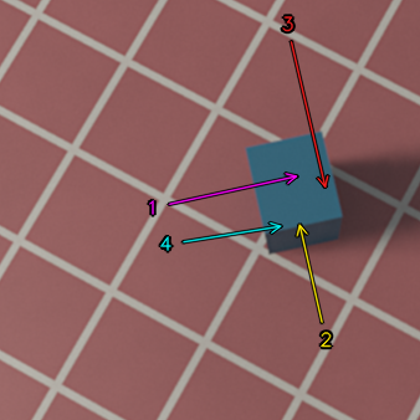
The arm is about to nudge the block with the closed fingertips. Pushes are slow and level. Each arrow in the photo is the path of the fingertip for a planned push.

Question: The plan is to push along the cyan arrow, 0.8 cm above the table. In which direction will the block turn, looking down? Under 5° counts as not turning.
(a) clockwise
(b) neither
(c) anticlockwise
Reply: c
